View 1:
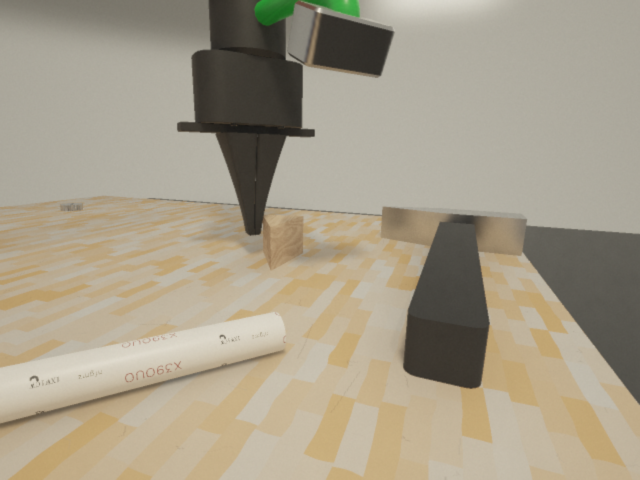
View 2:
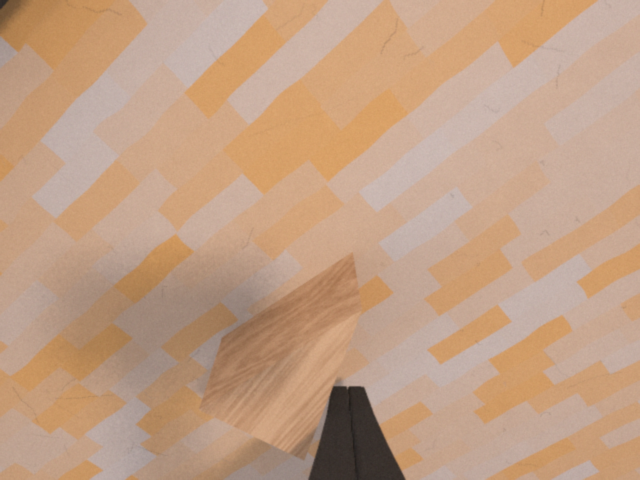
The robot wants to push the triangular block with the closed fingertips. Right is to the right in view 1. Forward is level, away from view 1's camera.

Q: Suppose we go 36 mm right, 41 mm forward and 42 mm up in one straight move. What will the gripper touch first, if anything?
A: The triangular block
